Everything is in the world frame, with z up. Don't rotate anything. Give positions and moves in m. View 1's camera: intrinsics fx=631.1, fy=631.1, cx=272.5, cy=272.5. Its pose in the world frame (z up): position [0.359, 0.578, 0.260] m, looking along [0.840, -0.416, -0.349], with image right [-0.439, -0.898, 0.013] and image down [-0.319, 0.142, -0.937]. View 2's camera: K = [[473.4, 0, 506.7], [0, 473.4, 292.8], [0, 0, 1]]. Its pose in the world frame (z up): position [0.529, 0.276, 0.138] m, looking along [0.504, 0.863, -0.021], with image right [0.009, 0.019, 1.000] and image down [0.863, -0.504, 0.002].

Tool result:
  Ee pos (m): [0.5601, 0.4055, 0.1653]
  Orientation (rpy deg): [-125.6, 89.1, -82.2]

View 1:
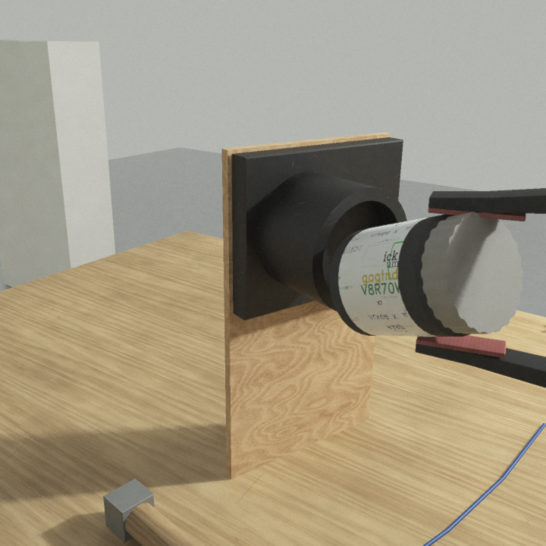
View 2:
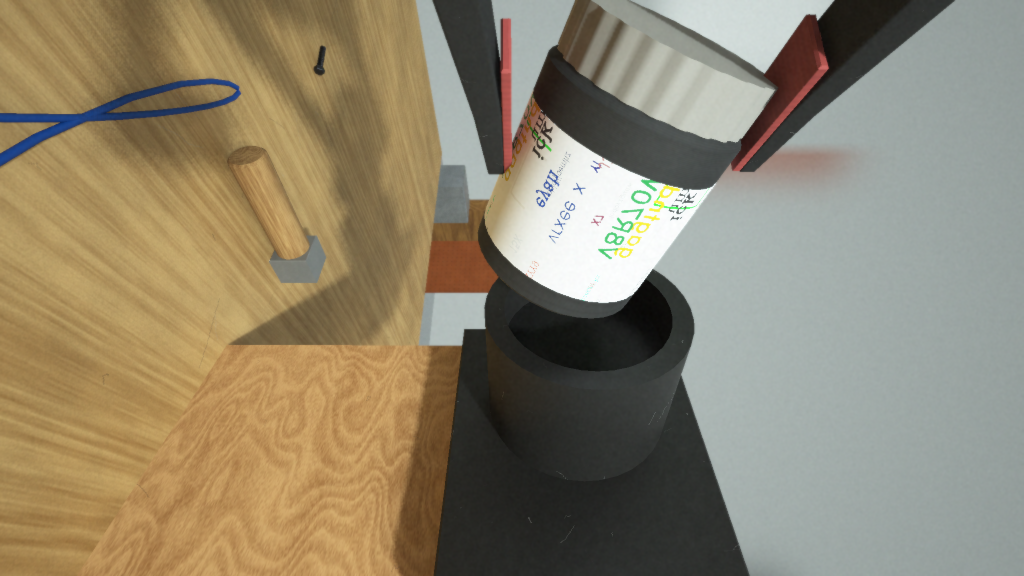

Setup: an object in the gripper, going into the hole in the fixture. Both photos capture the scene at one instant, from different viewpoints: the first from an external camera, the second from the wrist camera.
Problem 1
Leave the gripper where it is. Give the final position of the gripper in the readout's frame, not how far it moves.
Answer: [0.5601, 0.4055, 0.1653]
